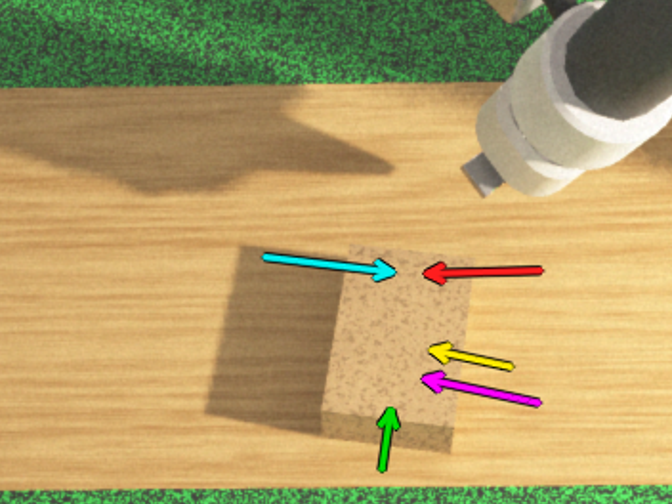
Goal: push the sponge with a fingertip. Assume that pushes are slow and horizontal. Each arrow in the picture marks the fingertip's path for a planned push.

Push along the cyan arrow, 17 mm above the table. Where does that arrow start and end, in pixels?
From (265, 257) to (391, 272)

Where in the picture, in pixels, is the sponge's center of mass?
(399, 346)

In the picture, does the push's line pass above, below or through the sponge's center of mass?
Above it

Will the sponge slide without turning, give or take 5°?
No.
